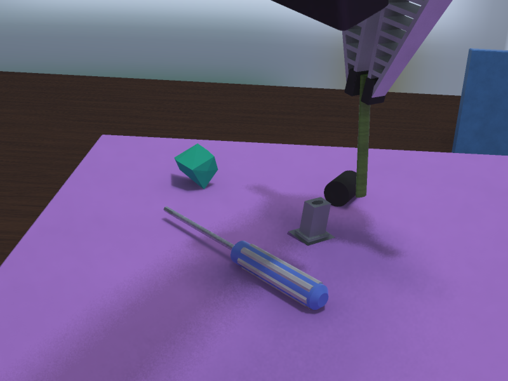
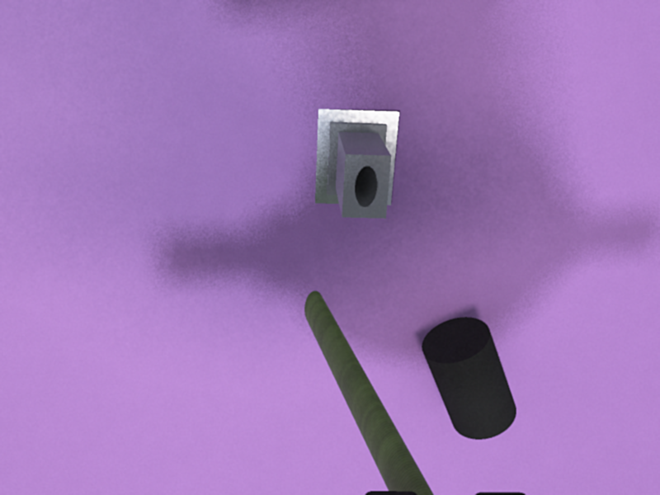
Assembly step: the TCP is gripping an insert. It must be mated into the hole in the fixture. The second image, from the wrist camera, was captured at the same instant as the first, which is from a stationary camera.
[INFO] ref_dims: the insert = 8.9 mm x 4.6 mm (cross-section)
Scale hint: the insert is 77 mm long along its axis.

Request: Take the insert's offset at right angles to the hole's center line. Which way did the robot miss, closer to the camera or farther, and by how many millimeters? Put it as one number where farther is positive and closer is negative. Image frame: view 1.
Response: +13.5 mm
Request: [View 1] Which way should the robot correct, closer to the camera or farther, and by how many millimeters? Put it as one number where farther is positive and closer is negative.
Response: -13.5 mm
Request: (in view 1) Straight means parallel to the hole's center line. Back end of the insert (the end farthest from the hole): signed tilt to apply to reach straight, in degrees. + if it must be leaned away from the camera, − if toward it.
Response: -9°
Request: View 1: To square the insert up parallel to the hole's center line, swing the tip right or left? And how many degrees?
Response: Left, 9°
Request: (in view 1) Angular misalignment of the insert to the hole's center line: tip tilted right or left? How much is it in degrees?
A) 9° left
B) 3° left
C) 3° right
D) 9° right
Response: D
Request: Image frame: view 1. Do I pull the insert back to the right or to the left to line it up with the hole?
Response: left
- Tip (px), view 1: [361, 196]
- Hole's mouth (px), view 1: [317, 202]
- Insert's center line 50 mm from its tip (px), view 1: [364, 119]
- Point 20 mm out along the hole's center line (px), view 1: [323, 173]
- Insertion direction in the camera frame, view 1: [-0.12, 0.89, 0.44]
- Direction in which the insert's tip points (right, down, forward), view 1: [0.01, 0.96, 0.28]
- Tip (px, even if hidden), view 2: [313, 307]
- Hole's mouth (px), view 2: [366, 187]
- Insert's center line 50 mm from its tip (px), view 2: [394, 461]
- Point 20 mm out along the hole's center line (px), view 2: [377, 219]
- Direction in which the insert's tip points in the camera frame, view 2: [-0.27, -0.39, 0.88]
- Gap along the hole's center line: 3.6 mm
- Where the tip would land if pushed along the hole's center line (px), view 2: [313, 300]
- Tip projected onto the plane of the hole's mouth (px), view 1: [359, 201]
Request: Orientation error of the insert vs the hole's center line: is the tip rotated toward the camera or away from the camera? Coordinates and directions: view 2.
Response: Toward
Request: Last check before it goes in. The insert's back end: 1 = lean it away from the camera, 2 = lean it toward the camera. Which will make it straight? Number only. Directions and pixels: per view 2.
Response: 2
